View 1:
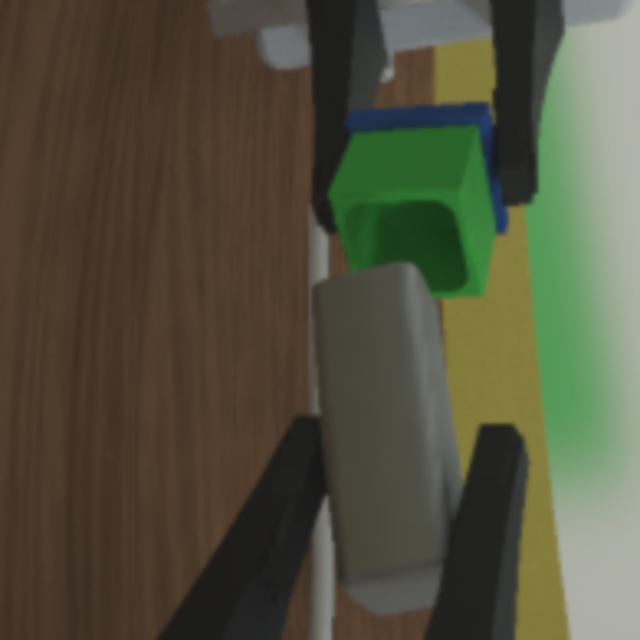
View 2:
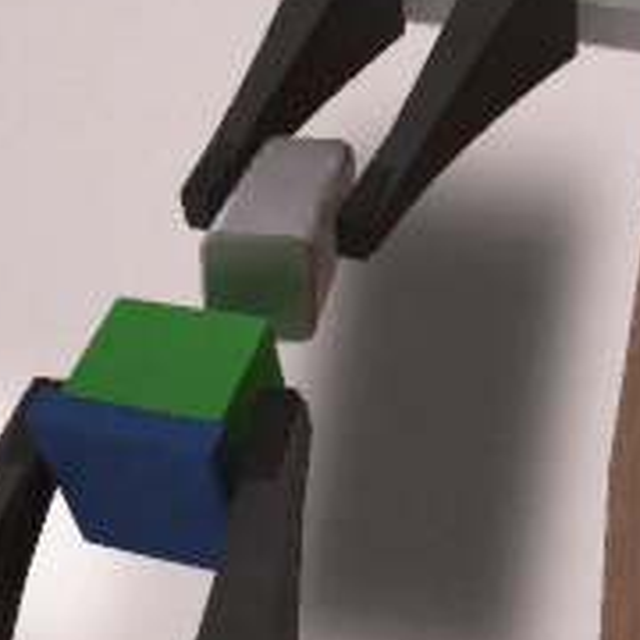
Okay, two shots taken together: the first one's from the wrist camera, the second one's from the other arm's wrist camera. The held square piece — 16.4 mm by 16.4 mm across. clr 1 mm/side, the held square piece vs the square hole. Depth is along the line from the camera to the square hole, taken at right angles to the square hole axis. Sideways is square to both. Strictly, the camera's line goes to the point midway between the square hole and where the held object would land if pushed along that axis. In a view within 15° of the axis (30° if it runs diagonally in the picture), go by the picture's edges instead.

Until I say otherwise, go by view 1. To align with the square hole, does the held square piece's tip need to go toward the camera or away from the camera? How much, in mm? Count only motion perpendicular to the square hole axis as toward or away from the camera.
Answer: away, 0.5 mm
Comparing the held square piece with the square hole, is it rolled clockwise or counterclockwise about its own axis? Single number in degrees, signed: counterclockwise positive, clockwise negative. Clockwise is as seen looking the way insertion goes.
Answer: +3
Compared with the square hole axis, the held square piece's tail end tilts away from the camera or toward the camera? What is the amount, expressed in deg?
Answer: away, 12 degrees
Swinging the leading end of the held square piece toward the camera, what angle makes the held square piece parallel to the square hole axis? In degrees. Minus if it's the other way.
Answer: -12
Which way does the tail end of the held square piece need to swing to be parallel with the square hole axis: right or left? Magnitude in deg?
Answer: left, 18 degrees
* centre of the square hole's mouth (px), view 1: (406, 248)
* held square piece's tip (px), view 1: (375, 296)
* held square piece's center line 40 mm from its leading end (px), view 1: (406, 552)
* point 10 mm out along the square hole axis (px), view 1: (395, 290)
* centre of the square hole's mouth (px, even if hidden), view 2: (209, 364)
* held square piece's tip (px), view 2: (257, 290)
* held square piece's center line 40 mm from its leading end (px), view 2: (303, 192)
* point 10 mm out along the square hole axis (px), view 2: (236, 313)
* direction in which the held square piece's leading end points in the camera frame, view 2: [0.05, 0.33, -0.94]
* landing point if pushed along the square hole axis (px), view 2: (222, 358)
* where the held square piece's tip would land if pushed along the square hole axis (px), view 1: (391, 241)
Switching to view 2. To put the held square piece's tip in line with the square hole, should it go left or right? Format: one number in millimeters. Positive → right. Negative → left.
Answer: -1.1
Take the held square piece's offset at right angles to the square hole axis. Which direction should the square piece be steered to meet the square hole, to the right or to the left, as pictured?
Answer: It should be steered to the left.
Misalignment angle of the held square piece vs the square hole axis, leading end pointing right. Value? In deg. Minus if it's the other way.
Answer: +1
